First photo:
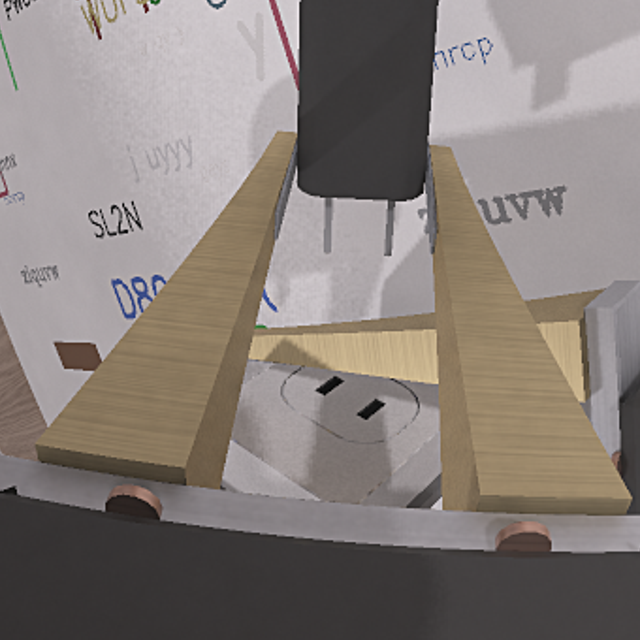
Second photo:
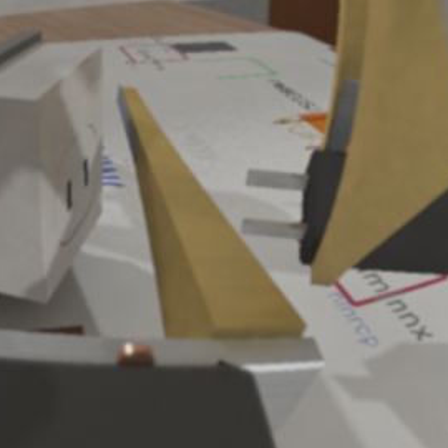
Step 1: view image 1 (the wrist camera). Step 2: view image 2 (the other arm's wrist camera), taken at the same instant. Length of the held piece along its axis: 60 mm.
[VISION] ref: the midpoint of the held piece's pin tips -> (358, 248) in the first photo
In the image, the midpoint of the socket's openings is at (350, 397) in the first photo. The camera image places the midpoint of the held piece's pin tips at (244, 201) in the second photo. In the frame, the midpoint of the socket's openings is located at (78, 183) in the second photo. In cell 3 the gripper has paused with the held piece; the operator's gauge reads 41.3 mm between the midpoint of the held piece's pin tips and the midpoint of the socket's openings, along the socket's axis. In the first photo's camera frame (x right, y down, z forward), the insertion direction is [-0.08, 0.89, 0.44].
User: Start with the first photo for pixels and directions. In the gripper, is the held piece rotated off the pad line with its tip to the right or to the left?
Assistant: Right

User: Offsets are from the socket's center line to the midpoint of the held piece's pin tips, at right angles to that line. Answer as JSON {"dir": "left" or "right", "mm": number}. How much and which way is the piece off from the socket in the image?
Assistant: {"dir": "left", "mm": 1.5}

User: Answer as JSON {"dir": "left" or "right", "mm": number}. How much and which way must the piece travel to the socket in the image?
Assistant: {"dir": "right", "mm": 1.5}

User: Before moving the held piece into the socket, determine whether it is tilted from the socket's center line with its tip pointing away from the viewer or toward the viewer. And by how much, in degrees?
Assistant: 2° toward

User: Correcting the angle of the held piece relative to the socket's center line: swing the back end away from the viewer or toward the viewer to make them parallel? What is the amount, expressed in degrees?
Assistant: 2° toward

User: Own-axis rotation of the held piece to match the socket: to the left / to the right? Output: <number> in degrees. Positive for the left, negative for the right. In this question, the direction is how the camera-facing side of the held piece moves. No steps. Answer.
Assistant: 36

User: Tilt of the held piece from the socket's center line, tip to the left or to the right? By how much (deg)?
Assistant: 2° right

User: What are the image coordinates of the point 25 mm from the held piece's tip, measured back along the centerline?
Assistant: (363, 138)

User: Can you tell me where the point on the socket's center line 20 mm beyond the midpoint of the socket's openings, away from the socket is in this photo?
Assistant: (356, 330)

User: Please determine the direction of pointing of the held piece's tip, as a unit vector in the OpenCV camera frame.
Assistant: [-0.04, 0.91, 0.41]

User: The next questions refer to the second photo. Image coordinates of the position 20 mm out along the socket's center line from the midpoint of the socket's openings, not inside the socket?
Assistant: (156, 194)

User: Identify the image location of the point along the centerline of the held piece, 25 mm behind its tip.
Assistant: (345, 210)

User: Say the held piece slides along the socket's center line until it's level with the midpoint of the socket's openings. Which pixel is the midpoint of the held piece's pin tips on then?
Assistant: (79, 179)

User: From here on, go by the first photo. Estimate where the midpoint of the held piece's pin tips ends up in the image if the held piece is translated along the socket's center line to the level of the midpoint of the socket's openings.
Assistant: (344, 396)

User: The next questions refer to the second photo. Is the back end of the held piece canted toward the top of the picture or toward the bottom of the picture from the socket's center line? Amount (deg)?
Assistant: 1° up

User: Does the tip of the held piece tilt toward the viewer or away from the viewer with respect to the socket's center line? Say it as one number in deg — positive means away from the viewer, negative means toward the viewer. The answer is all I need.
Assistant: -3
